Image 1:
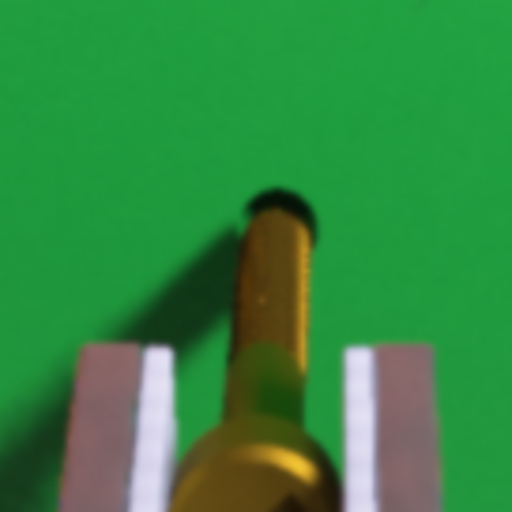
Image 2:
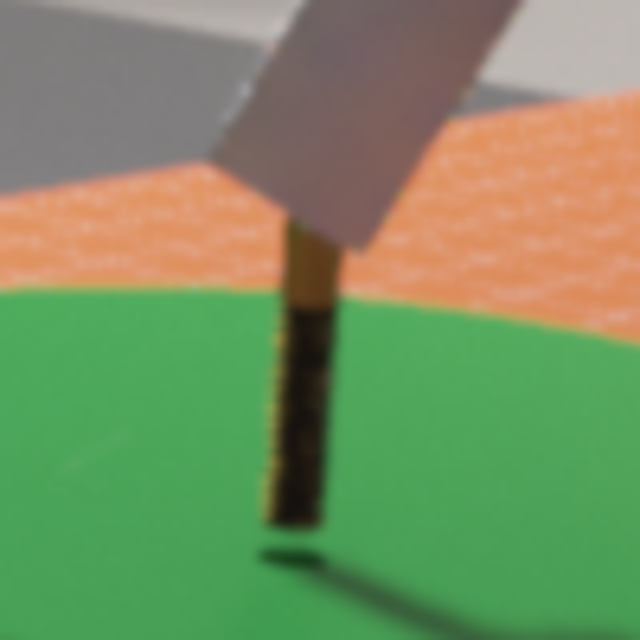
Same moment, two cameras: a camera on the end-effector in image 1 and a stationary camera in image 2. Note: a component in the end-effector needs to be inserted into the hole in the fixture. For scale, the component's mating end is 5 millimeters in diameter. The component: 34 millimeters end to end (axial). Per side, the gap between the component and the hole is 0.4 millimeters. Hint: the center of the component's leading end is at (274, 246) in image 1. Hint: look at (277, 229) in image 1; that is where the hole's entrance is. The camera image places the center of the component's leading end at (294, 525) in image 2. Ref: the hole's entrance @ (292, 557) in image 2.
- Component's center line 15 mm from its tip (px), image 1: (266, 358)
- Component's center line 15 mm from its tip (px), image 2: (307, 337)
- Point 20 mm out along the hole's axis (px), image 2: (310, 308)
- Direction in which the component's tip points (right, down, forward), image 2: [-0.08, 0.97, 0.23]
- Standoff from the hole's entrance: 2.7 mm
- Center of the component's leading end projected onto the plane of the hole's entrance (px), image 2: (291, 558)
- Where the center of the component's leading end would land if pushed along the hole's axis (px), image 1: (275, 228)

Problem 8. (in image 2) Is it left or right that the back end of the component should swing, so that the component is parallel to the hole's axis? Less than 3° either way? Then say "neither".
neither

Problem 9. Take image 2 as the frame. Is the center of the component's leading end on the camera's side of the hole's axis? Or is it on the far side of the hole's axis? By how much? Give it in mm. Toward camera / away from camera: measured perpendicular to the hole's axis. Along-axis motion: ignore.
0.1 mm to the camera's side

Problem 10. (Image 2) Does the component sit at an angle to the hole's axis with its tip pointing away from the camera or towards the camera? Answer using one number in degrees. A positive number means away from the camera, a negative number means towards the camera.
0
